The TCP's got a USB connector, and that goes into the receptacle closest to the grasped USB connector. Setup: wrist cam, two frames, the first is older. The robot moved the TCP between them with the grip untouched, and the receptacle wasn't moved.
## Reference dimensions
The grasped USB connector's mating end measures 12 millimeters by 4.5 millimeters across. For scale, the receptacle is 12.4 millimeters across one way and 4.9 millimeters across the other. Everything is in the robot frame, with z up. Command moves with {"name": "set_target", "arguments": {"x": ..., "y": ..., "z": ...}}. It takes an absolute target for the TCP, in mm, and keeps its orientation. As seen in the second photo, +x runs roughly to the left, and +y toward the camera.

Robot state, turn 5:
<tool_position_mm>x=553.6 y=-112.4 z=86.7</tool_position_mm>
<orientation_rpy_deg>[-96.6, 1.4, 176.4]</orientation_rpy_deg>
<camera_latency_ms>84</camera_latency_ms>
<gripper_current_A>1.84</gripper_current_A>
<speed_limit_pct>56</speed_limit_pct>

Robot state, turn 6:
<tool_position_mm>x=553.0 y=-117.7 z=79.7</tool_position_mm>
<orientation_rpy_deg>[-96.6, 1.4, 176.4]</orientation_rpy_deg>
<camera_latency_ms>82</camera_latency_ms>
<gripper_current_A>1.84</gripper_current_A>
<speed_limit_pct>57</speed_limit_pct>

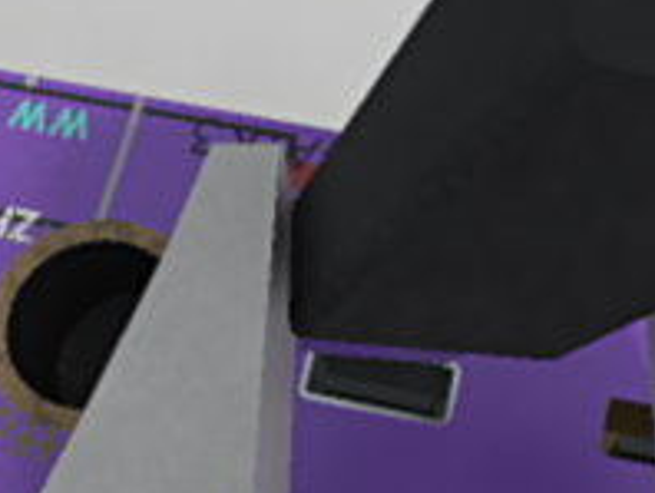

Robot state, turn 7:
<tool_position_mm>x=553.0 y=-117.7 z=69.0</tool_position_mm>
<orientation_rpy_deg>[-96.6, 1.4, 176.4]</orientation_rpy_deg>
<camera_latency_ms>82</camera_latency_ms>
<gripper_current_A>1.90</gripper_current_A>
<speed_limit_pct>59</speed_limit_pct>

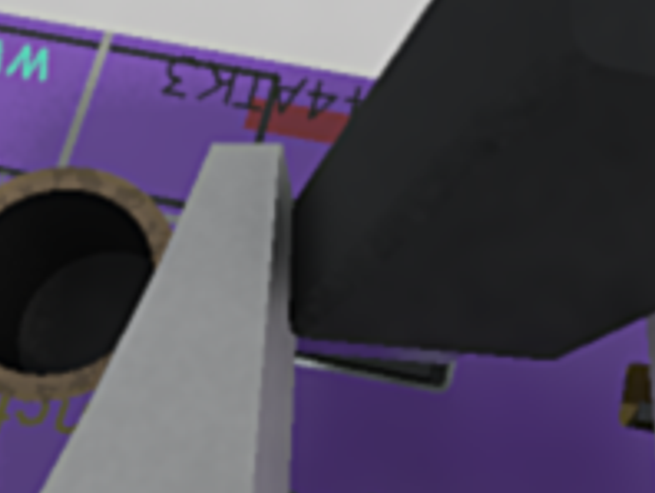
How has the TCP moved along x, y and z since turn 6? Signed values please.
x=0.0 y=0.0 z=-10.7
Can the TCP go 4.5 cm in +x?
{"name": "set_target", "arguments": {"x": 598.0, "y": -117.7, "z": 69.0}}
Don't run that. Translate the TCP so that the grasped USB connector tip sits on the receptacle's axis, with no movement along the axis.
{"name": "set_target", "arguments": {"x": 553.4, "y": -118.5, "z": 69.0}}
